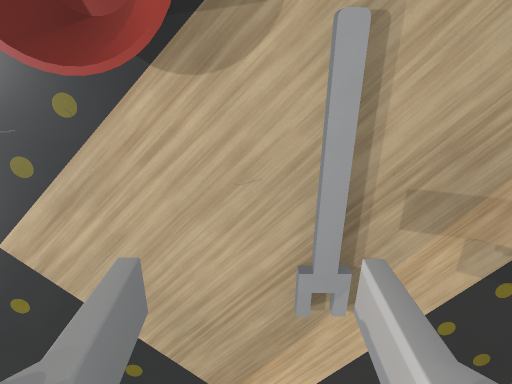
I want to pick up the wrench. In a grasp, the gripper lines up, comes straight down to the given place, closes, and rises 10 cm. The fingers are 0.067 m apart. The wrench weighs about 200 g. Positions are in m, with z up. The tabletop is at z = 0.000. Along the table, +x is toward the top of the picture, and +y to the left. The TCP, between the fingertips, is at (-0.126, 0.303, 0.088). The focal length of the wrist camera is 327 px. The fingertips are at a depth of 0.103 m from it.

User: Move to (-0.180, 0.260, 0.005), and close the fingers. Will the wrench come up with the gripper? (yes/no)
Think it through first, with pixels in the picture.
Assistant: Open fingertips: (268, 266) and (377, 267)
Their height above the table: 0.005 m
Way in: clear.
The fingers overlap it by 0.004 m from their tips.
Width at the pads: 0.031 m
Once gripped, the pads press on it head-on.
Weight: about 200 g
Center of mass: (331, 202), 0.046 m horizontally from the middle of where it's gripped
The pads can hold that.
Answer: yes

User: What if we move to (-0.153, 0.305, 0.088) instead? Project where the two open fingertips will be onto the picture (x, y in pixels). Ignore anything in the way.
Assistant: (148, 349) and (341, 349)

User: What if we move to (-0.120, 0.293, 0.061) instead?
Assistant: (190, 226) and (364, 227)

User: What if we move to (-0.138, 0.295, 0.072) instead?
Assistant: (181, 283) and (360, 283)

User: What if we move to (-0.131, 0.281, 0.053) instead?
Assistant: (224, 239) and (384, 240)
